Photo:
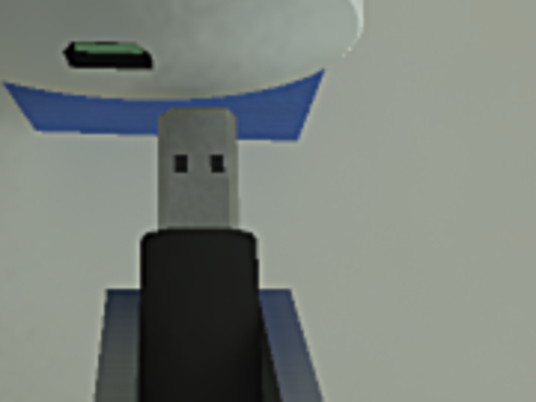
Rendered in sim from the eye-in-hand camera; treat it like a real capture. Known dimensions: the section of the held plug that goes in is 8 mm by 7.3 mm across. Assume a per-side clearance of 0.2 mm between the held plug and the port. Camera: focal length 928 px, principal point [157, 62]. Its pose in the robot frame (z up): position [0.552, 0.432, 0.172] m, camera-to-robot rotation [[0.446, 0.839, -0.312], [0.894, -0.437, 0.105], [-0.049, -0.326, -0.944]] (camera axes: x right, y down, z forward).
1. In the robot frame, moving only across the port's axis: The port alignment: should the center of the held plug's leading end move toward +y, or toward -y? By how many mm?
-y, 7 mm
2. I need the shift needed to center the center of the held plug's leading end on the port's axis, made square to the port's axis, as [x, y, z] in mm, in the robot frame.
[-4.2, -7.5, 7.4]
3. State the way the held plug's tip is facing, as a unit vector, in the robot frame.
[-0.89, 0.45, 0.01]
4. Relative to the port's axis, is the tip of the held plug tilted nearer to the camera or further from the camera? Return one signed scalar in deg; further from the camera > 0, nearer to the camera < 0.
0
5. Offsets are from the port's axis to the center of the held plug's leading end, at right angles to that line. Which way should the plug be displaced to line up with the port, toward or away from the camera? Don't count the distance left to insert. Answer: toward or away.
toward
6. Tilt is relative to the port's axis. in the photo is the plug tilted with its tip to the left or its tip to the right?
left
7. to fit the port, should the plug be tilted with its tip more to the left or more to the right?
right
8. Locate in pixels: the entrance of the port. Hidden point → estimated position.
[107, 56]
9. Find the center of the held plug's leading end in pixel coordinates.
[196, 116]
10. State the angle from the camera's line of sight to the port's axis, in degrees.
71 deg
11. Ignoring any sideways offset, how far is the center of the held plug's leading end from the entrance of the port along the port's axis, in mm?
4 mm
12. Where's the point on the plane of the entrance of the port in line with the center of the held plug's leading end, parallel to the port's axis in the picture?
[198, 82]
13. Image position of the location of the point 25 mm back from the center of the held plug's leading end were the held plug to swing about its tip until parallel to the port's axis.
[186, 376]
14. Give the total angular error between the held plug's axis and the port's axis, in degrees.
3 deg
